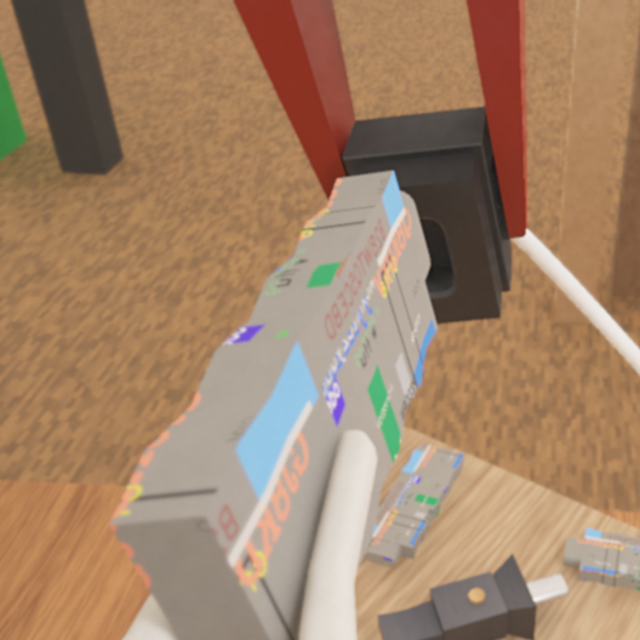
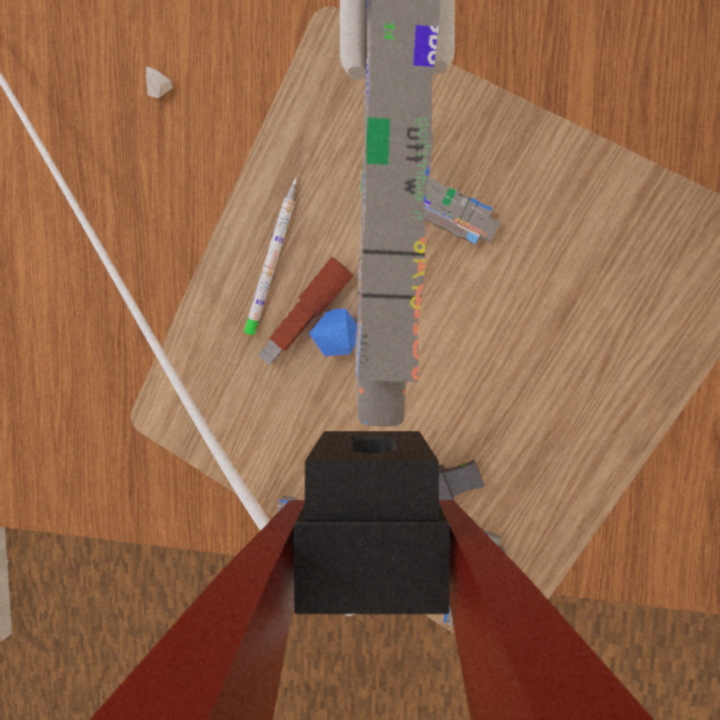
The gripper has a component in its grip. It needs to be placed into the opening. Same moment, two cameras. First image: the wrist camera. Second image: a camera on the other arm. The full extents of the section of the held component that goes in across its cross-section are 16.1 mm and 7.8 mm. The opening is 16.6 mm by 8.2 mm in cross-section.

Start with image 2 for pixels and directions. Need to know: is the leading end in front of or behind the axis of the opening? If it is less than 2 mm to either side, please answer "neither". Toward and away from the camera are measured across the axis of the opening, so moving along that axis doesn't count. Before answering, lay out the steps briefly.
Image 2: leading end at [379, 413], opening at [371, 443]
Image 1: leading end at [400, 233], opening at [426, 259]
Let g be the gap along the axis, d the offset away from image 2's camera, and s the offset to the right in image 2
s ≈ 1.4 mm
In image 2 it looks 5.3 mm out along the axis: 0.98 g + 0.19 d = 5.3
In image 1 it looks -3.5 mm out along the axis: 0.59 g + 0.76 d + 0.27 s = -3.5
Solving: g = 7.5 mm, d = -10.9 mm
Answer: in front
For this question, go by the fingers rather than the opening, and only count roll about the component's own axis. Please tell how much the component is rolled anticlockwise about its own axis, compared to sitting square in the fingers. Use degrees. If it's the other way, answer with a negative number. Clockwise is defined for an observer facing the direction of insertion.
9
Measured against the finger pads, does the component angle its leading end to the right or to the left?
left
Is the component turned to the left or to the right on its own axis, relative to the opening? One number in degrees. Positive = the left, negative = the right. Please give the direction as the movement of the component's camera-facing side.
-3
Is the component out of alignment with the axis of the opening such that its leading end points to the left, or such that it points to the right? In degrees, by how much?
2° left
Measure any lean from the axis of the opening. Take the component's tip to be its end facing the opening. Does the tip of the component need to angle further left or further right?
Further right
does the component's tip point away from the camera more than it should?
yes
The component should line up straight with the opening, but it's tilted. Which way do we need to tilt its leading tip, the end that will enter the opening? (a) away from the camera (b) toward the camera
b
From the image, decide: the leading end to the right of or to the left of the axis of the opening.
right
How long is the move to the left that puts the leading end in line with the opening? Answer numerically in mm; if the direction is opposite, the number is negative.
1.4
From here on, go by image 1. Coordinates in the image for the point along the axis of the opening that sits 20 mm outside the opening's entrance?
[414, 329]
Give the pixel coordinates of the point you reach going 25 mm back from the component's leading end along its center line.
[366, 307]
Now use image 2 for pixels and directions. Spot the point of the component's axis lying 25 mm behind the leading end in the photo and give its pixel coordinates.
[385, 269]
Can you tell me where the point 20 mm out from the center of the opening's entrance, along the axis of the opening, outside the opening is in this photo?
[371, 344]
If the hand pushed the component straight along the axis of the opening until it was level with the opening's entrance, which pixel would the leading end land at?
[379, 454]
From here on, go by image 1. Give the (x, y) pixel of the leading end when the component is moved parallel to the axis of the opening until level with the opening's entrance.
[406, 209]
